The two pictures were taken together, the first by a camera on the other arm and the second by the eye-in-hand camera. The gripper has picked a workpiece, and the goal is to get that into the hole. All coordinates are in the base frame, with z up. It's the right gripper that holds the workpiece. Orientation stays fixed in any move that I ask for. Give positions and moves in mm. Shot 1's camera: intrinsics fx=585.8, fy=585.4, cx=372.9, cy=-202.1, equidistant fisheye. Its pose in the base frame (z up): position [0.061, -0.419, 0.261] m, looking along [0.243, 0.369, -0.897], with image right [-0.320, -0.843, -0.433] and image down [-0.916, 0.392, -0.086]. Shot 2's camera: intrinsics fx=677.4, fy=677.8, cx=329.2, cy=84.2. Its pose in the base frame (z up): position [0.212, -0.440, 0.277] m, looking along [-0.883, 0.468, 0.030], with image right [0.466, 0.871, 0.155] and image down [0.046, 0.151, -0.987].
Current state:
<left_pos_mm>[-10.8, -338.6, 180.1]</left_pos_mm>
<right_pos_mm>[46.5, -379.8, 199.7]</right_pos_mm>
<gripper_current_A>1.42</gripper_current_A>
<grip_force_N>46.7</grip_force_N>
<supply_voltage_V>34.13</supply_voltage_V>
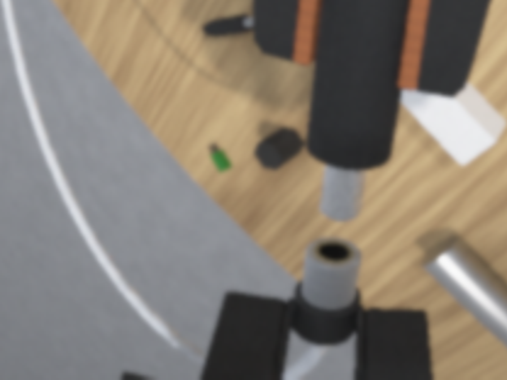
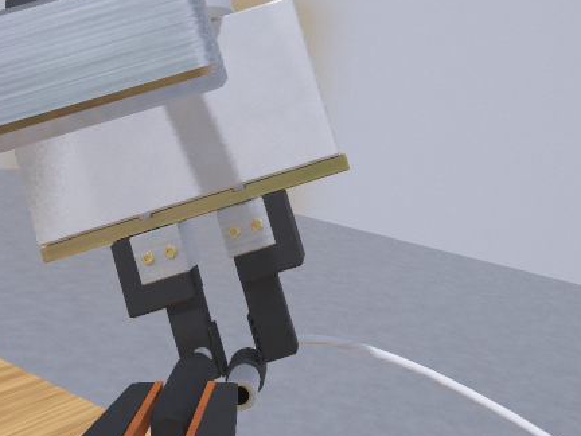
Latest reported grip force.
46.7 N
